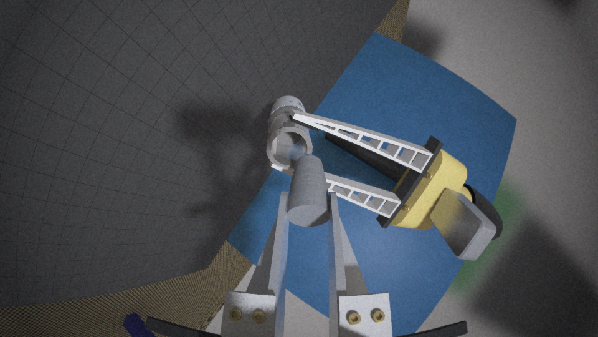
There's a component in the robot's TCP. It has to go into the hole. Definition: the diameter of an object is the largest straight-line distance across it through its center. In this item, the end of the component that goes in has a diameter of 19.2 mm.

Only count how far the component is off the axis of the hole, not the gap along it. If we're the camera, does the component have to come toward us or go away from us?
toward us
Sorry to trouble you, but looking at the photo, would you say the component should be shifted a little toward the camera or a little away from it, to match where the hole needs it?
toward
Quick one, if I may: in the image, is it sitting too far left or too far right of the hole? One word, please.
right
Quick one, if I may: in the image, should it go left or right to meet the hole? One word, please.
left
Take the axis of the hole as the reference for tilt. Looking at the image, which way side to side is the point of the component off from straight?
Right
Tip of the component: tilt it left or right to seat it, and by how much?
Left by 7°
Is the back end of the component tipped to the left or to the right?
left
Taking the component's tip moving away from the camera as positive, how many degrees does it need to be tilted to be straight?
21°
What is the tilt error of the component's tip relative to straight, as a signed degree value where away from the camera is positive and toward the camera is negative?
-21°
